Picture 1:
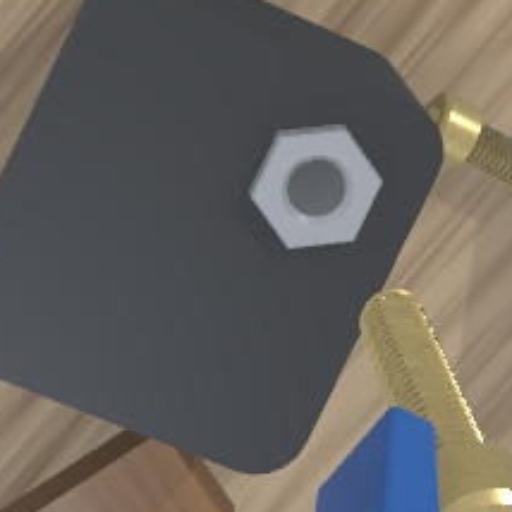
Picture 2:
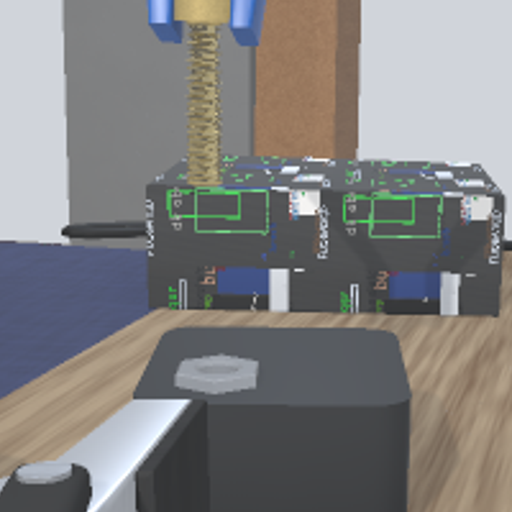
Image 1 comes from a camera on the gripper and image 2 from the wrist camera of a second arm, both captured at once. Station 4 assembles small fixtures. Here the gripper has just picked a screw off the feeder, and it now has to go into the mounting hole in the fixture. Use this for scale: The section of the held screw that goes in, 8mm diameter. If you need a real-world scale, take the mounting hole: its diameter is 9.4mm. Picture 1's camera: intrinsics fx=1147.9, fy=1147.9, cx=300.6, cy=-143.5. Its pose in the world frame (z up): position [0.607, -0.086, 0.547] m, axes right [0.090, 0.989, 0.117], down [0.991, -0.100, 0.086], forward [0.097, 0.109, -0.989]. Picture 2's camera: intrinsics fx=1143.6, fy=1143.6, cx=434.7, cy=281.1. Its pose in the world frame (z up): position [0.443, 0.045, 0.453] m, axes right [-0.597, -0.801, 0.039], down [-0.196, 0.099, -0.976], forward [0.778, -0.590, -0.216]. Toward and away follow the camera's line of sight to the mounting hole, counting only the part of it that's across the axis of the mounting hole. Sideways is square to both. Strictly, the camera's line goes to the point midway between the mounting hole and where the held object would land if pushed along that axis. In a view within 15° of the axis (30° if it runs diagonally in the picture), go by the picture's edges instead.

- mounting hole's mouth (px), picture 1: (317, 190)
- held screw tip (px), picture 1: (391, 318)
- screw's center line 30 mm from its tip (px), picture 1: (454, 473)
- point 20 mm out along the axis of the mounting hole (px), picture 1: (336, 244)
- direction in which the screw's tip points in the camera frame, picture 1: [-0.12, -0.09, 0.99]
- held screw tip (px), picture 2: (204, 183)
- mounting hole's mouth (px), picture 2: (218, 367)
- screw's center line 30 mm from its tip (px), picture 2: (204, 45)
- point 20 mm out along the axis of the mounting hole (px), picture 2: (217, 282)
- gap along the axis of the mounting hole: 43.0 mm
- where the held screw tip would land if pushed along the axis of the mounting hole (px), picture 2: (205, 369)
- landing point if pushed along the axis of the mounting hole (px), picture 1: (338, 185)
